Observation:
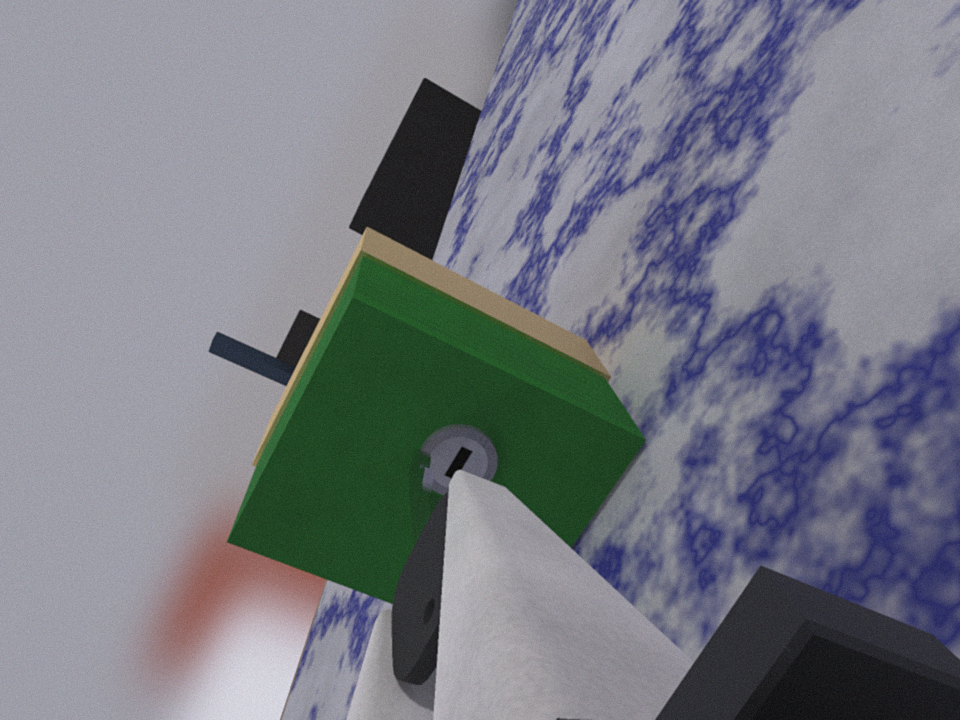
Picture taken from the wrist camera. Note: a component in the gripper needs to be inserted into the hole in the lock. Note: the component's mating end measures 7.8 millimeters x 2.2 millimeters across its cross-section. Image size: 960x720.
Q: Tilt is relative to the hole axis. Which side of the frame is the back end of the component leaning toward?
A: Right
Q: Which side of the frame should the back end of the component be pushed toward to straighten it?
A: Left
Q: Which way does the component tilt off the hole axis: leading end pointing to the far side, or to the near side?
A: Far side
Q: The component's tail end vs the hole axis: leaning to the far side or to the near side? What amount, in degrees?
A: Near side, 3 degrees
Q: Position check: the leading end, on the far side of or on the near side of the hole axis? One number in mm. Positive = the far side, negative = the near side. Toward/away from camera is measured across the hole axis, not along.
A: -3
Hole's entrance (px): (458, 463)
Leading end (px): (419, 454)
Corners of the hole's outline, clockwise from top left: (461, 446), (472, 451), (455, 480), (443, 475)
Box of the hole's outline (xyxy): [443, 446, 472, 480]
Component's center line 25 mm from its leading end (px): (426, 513)
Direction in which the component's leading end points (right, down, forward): [-0.13, -0.32, 0.94]
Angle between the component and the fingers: 0 degrees
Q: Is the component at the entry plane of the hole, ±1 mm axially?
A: Yes
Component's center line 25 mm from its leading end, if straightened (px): (421, 519)
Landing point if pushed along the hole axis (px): (419, 454)
